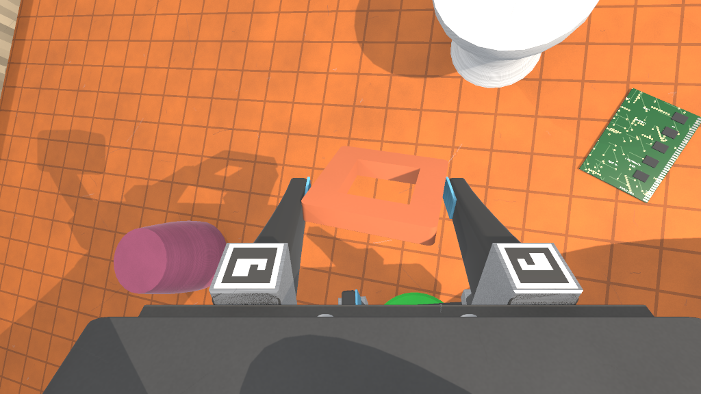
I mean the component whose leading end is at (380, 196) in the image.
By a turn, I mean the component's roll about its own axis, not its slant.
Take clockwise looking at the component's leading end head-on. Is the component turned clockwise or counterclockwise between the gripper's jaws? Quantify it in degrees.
counterclockwise, 17°
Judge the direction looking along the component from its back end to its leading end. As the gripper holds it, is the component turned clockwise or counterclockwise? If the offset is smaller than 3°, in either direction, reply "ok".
clockwise
